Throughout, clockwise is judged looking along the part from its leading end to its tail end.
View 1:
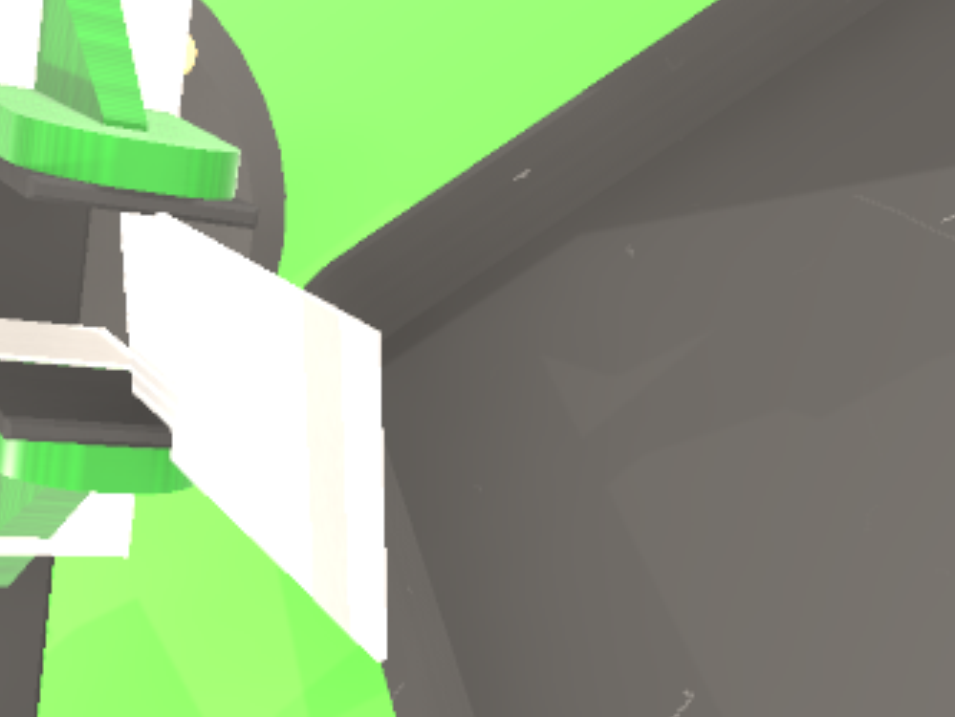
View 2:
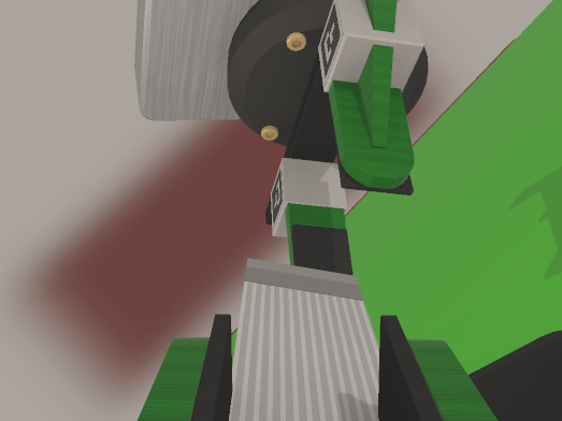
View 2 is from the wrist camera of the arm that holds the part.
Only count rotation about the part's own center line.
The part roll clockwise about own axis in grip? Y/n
no
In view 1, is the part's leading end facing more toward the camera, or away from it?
toward
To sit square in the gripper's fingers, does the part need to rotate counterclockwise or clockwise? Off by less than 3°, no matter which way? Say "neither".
clockwise
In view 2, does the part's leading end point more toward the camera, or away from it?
away
